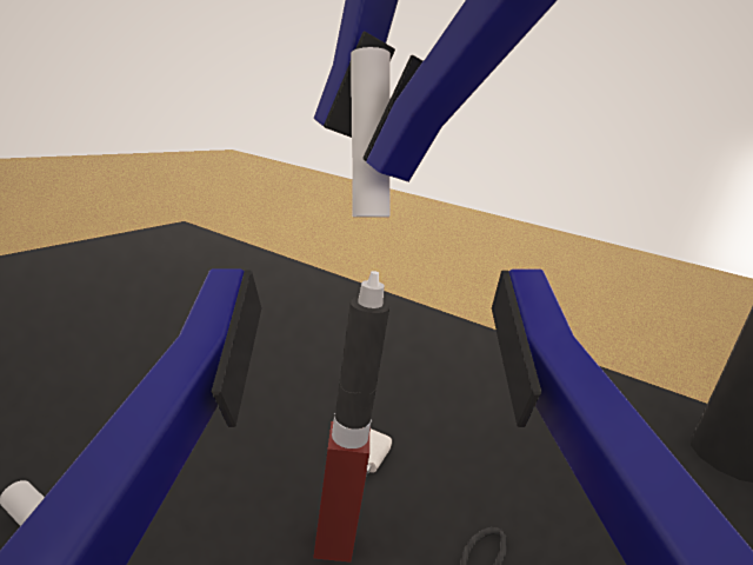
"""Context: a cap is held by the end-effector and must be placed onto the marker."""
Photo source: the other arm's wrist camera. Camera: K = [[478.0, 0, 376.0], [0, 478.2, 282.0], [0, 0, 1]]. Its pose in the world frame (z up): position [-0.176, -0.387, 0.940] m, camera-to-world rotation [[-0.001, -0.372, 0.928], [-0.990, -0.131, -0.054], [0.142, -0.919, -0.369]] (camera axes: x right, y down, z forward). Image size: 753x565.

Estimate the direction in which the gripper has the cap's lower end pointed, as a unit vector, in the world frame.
[-0.24, -0.14, -0.96]
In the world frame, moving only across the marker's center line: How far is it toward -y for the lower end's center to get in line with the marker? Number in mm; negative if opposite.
5
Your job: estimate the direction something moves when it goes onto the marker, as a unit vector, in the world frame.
[0.00, 0.00, -1.00]
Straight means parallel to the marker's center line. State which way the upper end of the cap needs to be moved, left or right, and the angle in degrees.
Right, 9 degrees
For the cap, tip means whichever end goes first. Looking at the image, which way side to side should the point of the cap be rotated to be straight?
Left
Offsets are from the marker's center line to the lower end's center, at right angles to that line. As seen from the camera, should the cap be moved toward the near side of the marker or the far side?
far
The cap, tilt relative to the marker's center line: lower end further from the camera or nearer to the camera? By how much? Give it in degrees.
14 deg nearer
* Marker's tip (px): (374, 272)
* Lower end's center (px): (371, 217)
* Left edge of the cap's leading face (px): (352, 217)
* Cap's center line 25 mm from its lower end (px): (370, 147)
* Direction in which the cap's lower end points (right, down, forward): [0.00, 0.99, 0.13]
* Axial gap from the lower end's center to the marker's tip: 25 mm
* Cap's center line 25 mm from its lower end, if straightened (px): (381, 147)
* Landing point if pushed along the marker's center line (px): (362, 279)
